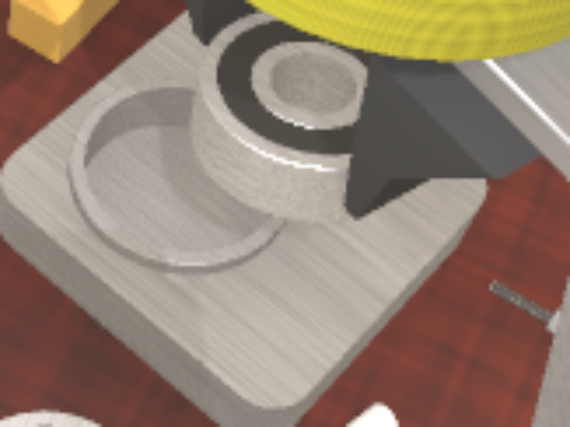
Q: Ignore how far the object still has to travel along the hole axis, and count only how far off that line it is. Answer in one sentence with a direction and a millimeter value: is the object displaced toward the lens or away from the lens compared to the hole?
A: It is displaced 6.2 mm toward the lens.

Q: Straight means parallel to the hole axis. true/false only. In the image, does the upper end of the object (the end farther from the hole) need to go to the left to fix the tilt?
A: false

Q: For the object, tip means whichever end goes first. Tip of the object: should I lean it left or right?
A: Left.

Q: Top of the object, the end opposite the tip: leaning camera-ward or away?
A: Away

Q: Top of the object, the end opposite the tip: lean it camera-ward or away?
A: Camera-ward

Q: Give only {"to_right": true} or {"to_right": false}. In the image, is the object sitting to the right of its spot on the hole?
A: {"to_right": true}
